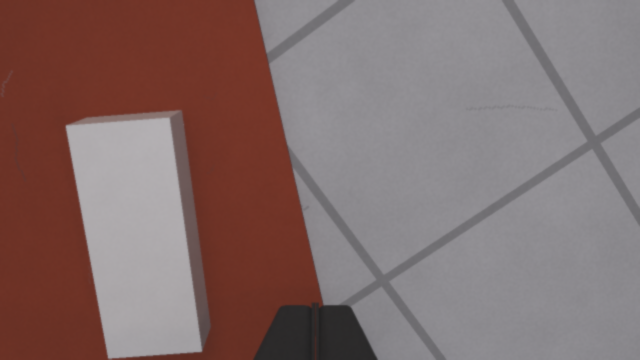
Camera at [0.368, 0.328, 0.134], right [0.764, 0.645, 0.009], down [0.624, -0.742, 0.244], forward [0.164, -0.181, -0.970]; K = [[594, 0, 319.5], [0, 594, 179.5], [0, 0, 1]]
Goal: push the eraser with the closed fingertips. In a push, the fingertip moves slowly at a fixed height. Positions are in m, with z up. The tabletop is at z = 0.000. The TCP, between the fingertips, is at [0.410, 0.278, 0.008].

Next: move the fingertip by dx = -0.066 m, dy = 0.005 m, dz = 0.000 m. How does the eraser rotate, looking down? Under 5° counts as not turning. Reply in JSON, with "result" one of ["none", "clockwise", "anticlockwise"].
{"result": "anticlockwise"}
